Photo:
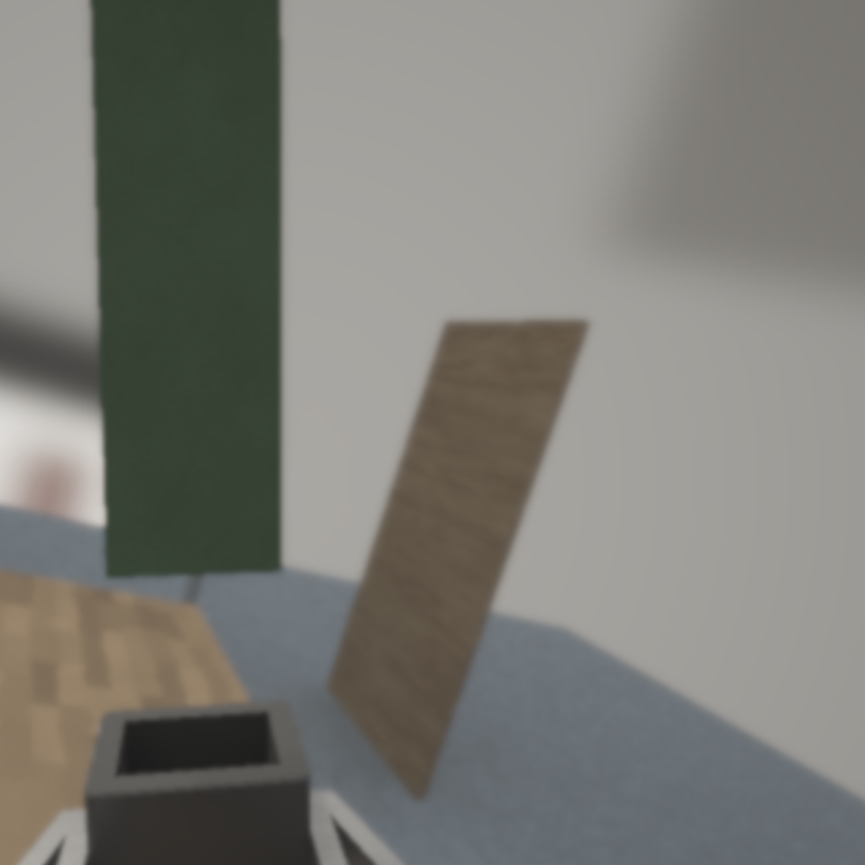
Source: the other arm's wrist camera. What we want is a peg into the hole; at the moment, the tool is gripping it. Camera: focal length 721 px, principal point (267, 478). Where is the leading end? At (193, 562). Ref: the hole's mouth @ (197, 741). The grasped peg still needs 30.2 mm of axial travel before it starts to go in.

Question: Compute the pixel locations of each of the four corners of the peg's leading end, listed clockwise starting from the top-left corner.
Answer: (112, 554), (265, 549), (283, 572), (105, 578)
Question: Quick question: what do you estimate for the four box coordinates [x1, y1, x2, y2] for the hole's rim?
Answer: [114, 711, 280, 776]
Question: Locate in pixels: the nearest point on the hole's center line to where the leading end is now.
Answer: (191, 552)
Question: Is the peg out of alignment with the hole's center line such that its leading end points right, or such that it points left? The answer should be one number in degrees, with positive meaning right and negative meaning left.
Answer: -0.9
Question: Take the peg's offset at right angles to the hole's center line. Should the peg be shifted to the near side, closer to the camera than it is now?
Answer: No
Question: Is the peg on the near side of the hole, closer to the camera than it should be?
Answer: Yes
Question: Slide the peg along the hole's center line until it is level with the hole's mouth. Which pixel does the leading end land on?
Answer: (199, 759)
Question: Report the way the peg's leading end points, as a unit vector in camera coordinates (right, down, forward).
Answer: [0.00, 1.00, 0.10]
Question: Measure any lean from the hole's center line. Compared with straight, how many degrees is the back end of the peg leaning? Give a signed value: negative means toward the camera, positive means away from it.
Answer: +3.4°
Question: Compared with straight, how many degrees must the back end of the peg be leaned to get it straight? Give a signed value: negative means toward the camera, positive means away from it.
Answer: -3.4°
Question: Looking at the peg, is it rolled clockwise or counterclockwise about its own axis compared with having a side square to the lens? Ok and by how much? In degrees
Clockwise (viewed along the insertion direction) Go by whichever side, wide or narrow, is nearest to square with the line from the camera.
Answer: counterclockwise, 2.5°
